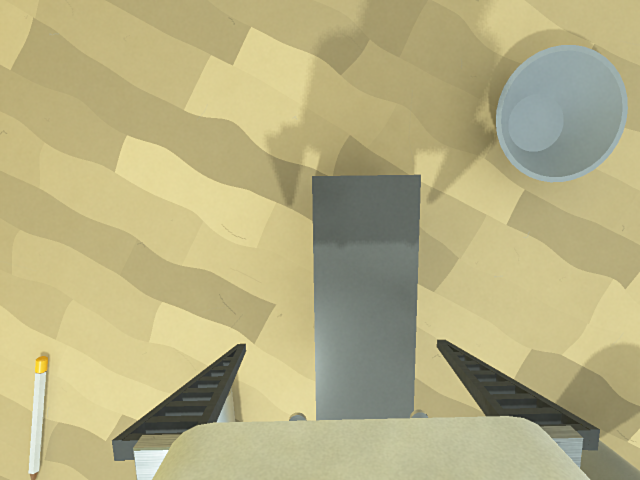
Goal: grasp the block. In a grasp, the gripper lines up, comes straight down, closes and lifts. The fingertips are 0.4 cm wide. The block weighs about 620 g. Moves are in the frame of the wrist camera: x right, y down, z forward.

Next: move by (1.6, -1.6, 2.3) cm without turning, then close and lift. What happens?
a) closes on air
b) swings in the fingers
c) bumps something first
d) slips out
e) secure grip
e

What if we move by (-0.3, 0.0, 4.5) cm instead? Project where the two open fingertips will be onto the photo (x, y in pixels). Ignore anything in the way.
(257, 324) and (407, 321)

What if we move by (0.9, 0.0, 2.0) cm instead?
(271, 335) and (441, 332)

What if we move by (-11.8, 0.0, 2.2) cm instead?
(43, 334) and (212, 331)

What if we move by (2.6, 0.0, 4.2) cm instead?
(303, 325) and (456, 322)

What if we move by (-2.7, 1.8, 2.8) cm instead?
(210, 362) and (373, 359)

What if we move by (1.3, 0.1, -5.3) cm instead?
(250, 400) and (529, 394)

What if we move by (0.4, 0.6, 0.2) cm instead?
(254, 358) and (443, 354)

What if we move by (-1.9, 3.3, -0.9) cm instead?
(200, 424) and (402, 419)
